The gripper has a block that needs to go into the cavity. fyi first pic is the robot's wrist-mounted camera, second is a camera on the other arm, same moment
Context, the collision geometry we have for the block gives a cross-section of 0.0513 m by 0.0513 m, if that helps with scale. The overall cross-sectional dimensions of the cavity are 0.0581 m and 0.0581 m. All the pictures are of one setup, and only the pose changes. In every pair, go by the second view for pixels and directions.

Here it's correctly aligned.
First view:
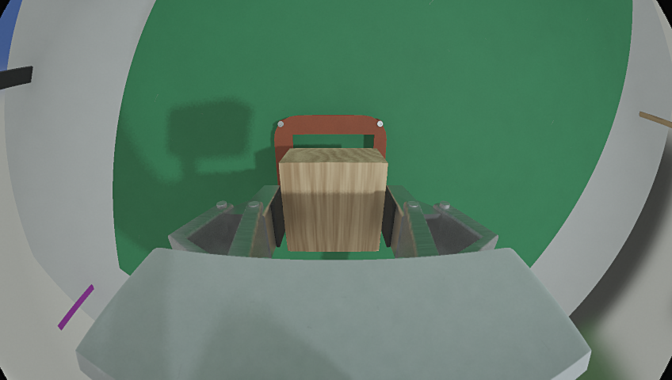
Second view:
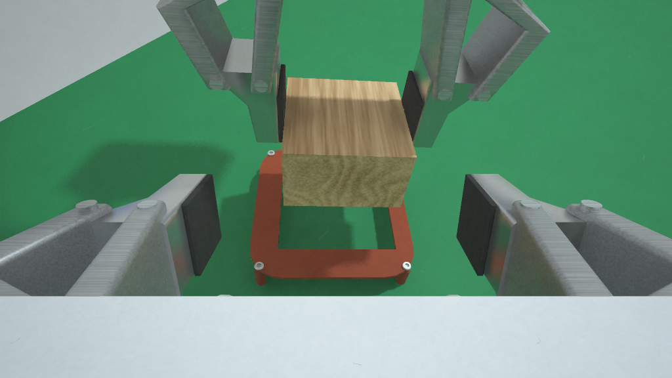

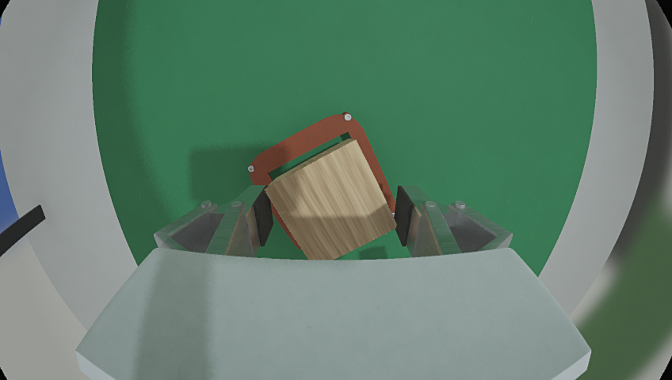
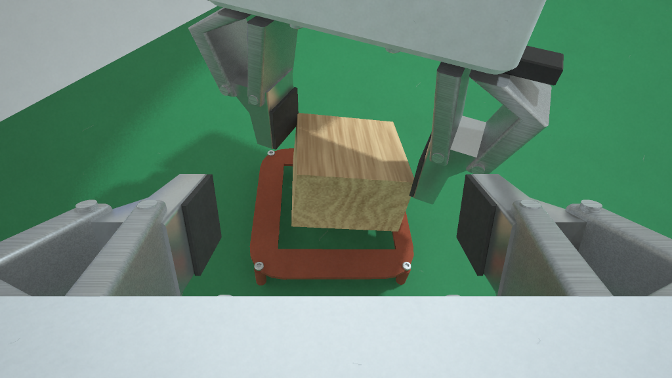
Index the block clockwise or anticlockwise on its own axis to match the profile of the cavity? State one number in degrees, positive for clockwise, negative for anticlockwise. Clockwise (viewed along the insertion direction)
0.9
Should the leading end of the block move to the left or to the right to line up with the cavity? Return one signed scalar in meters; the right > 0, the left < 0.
-0.003
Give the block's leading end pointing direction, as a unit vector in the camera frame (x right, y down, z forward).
[-0.15, 0.76, 0.63]

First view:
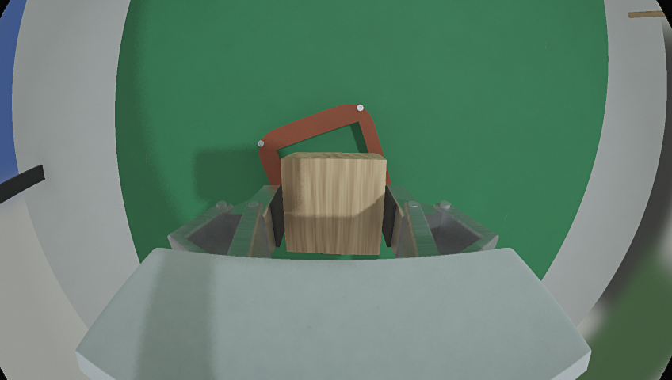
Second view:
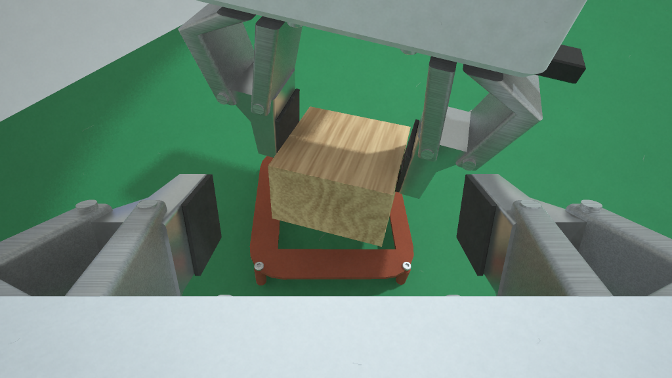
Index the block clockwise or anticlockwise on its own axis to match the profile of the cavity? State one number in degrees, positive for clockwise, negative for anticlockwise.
-19.0
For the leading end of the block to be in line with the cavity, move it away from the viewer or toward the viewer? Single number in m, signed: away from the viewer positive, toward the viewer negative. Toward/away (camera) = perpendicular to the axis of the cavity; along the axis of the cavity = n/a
0.007
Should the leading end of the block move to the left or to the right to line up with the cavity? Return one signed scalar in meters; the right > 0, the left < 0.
-0.002
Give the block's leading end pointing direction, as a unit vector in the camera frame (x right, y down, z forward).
[-0.07, 0.75, 0.66]
